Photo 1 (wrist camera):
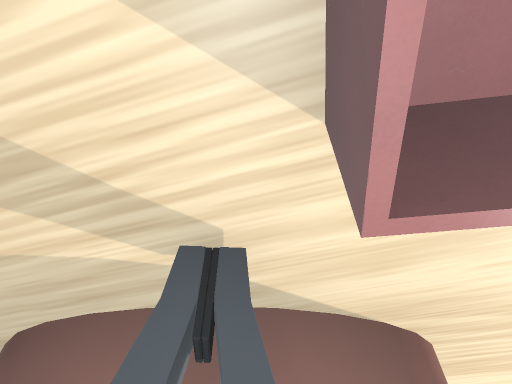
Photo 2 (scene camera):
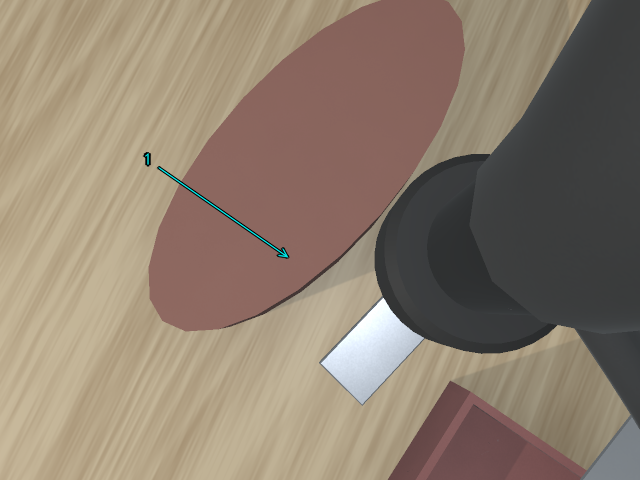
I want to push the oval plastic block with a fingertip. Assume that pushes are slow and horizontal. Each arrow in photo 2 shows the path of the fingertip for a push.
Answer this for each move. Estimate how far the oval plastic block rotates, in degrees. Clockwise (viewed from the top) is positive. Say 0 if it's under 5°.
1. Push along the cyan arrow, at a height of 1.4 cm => -32
